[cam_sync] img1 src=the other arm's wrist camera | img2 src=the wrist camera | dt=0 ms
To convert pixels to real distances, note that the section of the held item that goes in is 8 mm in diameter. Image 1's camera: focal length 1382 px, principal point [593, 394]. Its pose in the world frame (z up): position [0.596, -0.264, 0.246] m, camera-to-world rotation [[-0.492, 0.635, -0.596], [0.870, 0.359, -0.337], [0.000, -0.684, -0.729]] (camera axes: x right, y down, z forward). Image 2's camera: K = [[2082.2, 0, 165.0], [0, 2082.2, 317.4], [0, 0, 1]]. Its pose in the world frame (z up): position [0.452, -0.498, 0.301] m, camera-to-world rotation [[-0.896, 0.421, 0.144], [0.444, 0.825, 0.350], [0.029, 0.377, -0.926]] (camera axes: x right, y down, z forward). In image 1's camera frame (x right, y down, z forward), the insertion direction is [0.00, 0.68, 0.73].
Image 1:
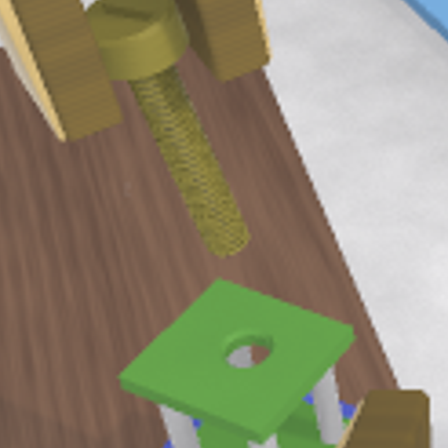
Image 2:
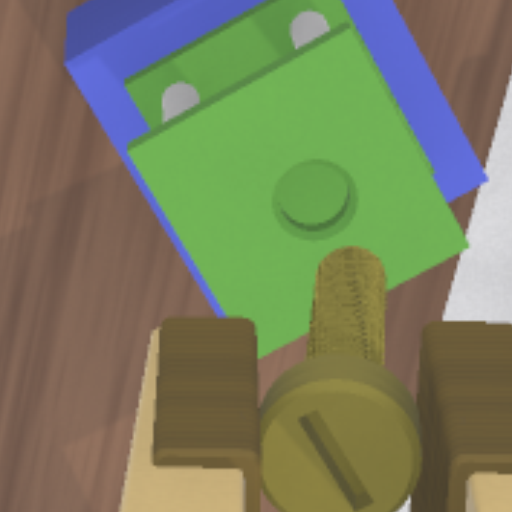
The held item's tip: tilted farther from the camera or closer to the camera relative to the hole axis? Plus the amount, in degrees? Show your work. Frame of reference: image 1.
If it were straight, the held item would be seen about 51° from end-on
It's seen about 50° from end-on
Its back end leans 51 - 50 = 1° closer to the camera, so its tip points farther from the camera
Answer: Farther, 1°

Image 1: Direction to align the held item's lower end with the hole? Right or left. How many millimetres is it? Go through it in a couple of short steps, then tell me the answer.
Tip at [228, 241], hole at [246, 347]
Gap along the axis ≈ 25.8 mm
Pushed straight in, it lands at [254, 345]
Its miss has a component of 8.5 px right
Scale that way ≈ 5.4 px/mm
Offset = 8.5 / 5.4 = 1.6 mm
Answer: Left, 1.6 mm

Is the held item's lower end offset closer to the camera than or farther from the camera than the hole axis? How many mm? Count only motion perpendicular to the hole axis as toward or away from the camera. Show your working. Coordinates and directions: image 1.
Image 1: tip at [228, 241], hole at [246, 347]
Image 2: tip at [351, 278], hole at [315, 200]
Let g be the gap along the axis, d the offset away from image 1's camera, and s the offset to the right in image 1
s ≈ 1.6 mm
In image 1 it looks 18.9 mm out along the axis: 0.73 g + 0.68 d = 18.9
In image 2 it looks 9.4 mm out along the axis: 0.34 g - 0.8 d + 0.5 s = 9.4
Solving: g = 25.7 mm, d = 0.2 mm
Answer: Farther, 0.2 mm

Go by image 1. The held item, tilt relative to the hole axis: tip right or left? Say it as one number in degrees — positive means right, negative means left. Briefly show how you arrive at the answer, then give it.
Tip at [228, 241]
30 mm back along its center line: [167, 107]
If it were straight, that would be at [192, 99]
The difference has a component of 26.8 px left
At about 6.41 px/mm, that's 26.8 / 6.41 = 4.2 mm
Its back end leans asin(4.2 / 30) = 8° that way, so its tip points right
Answer: 8
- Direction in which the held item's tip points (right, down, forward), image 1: [0.13, 0.63, 0.77]
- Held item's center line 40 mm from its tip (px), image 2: [339, 424]
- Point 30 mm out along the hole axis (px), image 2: [341, 290]
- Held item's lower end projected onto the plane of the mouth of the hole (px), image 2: [327, 202]

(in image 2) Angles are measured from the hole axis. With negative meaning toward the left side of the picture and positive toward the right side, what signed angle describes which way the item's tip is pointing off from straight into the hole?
+7°
